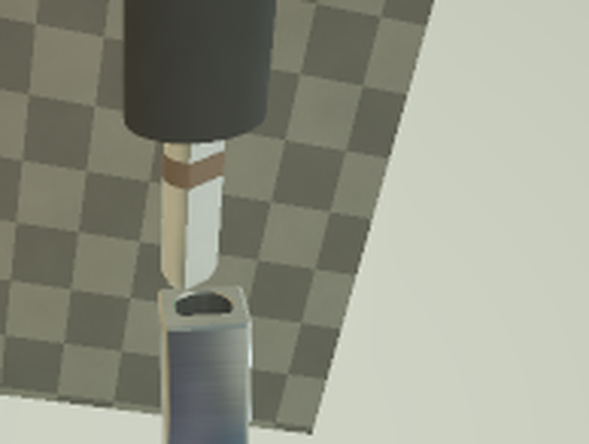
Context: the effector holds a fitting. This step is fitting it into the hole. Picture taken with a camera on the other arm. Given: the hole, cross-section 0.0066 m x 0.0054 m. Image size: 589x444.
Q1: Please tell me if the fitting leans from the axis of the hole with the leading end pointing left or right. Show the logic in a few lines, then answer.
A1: Leading end at (188, 279)
20 mm back along its center line: (197, 82)
If it were straight, that would be at (185, 76)
The difference has a component of 12.2 px right
At about 11.18 px/mm, that's 12.2 / 11.18 = 1.1 mm
Its rear end leans asin(1.1 / 20) = 3° that way, so its leading end points left
Answer: Left

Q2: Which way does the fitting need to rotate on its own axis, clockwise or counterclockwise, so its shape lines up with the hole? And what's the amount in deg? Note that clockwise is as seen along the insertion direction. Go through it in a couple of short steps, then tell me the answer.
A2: Across its leading end, its midline runs from (176, 273) to (200, 286)
Matched to the hole, that would run from (187, 271) to (190, 288)
So it's rolled about 42° counterclockwise
Answer: Clockwise, 42°

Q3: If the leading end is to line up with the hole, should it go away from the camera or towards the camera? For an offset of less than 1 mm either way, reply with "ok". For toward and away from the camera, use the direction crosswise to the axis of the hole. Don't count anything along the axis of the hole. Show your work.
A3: Leading end at (188, 279), hole at (203, 305)
Gap along the axis ≈ 6.9 mm
Pushed straight in, it lands at (189, 339)
Its miss has a component of 33.9 px towards the camera
Scale that way ≈ 4.46 px/mm
Offset = 33.9 / 4.46 = 7.6 mm
Answer: Away

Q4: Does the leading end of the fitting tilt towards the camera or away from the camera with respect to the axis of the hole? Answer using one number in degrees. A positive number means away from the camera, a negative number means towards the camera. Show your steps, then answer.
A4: If it were straight, the fitting would be seen about 64° from end-on
It's seen about 60° from end-on
Its rear end leans 64 - 60 = 4° towards the camera, so its leading end points away from the camera
Answer: 4

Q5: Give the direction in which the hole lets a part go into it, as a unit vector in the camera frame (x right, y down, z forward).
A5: [0.00, 0.80, 0.60]
